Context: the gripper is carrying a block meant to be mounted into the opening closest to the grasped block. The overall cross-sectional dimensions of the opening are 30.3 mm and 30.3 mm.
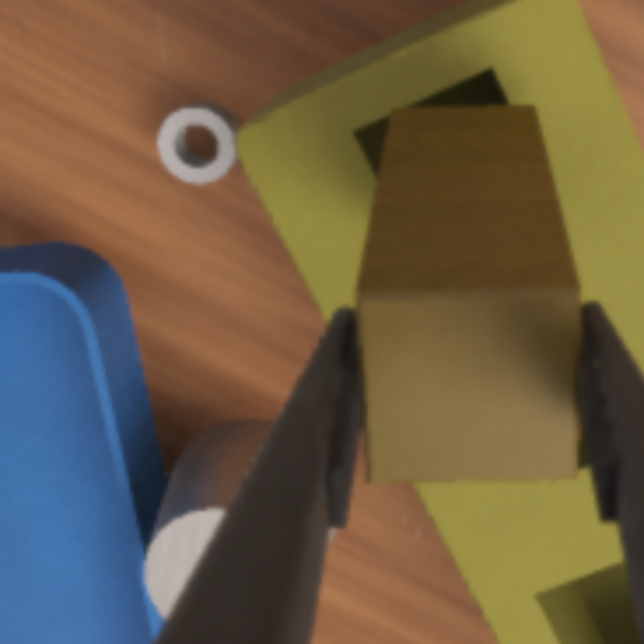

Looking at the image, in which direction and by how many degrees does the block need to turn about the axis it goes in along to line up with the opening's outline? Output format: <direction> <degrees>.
counterclockwise 24
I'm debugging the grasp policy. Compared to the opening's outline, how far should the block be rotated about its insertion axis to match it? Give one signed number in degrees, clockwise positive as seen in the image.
-24°
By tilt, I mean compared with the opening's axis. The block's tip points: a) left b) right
a
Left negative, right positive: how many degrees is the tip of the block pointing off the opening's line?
-3°
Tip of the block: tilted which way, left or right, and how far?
3° to the left
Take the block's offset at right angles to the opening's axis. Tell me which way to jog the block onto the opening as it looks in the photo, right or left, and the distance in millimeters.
Left, 2.1 millimeters
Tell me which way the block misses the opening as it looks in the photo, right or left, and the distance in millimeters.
Right, 2.1 millimeters
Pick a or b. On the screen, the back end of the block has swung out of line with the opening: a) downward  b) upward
a
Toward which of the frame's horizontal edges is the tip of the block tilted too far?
Toward the top edge
